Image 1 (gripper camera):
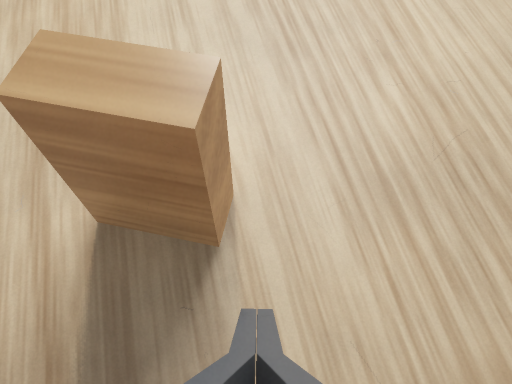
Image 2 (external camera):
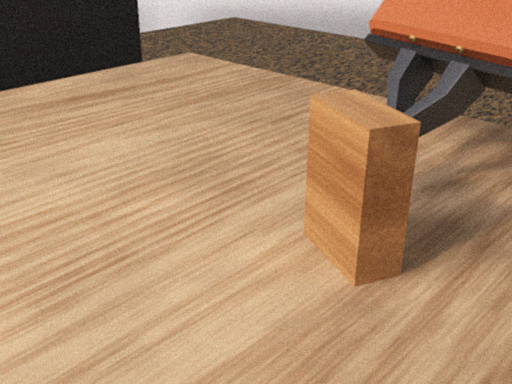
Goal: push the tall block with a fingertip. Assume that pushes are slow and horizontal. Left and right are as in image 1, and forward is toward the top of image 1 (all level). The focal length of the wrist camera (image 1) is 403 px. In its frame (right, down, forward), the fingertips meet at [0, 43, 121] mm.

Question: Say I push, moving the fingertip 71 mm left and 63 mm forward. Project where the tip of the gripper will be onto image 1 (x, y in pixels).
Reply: [68, 161]

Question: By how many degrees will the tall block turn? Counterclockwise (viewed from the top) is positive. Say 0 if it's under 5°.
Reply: -23

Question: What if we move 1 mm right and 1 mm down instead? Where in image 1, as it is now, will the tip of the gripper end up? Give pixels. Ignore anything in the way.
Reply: [260, 337]

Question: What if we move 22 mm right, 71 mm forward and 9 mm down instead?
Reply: [309, 158]

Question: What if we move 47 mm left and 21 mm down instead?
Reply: [119, 347]

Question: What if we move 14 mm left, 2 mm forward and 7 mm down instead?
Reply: [211, 336]

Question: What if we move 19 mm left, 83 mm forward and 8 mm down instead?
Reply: [211, 132]

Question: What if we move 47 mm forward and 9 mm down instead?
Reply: [256, 209]
